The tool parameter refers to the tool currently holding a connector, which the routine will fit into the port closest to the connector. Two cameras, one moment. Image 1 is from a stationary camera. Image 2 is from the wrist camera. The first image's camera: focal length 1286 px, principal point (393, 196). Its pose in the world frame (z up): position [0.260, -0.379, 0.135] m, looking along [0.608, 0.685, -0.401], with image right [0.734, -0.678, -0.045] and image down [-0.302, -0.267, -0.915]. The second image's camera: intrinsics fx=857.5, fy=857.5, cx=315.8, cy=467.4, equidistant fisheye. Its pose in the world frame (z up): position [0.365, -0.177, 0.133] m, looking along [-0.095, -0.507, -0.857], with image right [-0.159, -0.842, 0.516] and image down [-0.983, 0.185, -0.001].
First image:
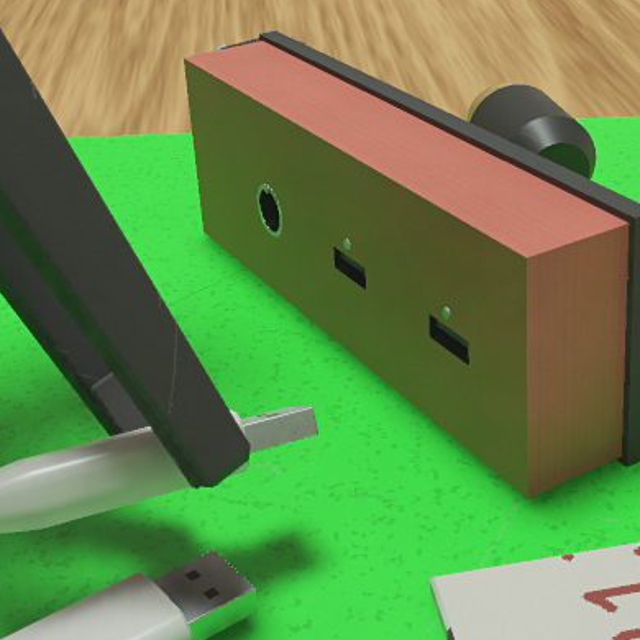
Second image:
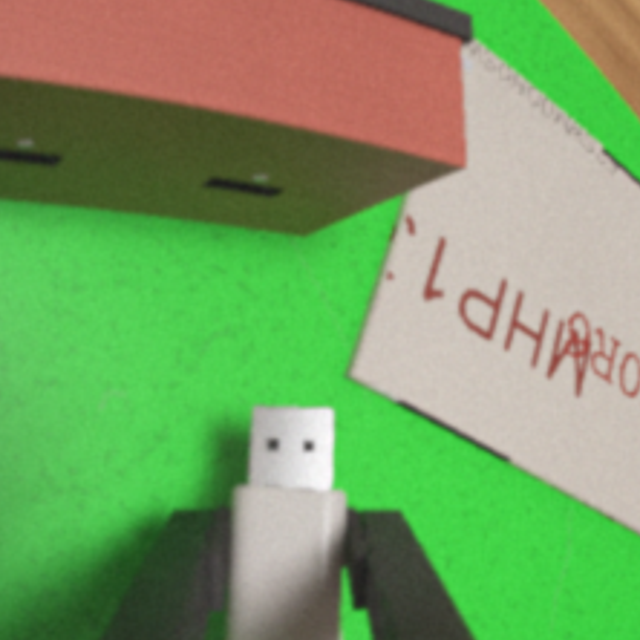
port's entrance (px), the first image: (448, 339)
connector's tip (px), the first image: (303, 420)
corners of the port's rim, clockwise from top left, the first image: (428, 313), (468, 341), (469, 366), (429, 337)
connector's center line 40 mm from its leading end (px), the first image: (48, 488)
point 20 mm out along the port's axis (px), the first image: (349, 375)
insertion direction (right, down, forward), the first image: [0.85, -0.25, 0.47]
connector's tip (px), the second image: (292, 409)
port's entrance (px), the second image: (243, 187)
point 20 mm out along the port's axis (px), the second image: (241, 316)
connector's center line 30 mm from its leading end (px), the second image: (284, 611)
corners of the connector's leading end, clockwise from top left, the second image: (251, 404), (333, 408), (332, 413), (253, 409)
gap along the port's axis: 33 mm
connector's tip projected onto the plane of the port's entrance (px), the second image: (293, 194)
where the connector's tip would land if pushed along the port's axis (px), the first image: (475, 356)

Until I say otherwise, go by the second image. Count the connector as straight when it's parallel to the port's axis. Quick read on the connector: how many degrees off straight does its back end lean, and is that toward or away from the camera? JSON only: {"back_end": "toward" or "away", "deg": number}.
{"back_end": "toward", "deg": 5}

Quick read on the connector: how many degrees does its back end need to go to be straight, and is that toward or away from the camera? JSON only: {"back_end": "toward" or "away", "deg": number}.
{"back_end": "away", "deg": 5}

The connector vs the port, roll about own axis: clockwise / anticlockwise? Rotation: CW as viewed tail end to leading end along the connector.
anticlockwise

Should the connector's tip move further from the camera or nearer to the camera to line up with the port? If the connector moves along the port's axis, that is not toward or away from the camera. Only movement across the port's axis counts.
nearer

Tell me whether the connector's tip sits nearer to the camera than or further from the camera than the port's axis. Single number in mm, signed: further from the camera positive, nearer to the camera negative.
+3

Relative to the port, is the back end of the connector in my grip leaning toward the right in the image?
No
